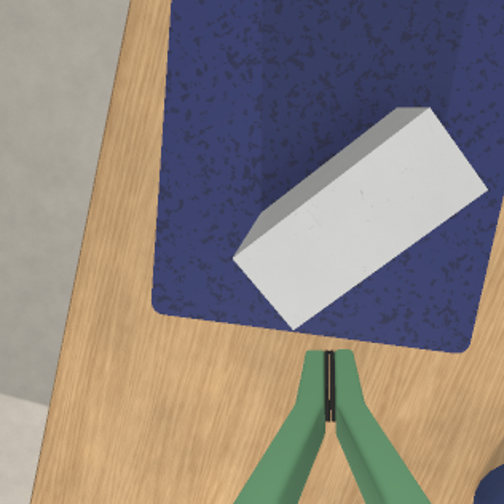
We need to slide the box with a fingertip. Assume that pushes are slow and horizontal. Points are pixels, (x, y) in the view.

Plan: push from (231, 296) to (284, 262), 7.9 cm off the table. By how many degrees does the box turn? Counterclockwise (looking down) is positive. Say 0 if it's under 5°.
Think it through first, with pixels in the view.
In the view, it goes mostly right.
The center of mass is at (352, 203). Projected to the push's height, it's at (355, 215).
The push's line passes through the center of mass.
Pushing right, through the center of mass, slides it with almost no turn.
Answer: 0
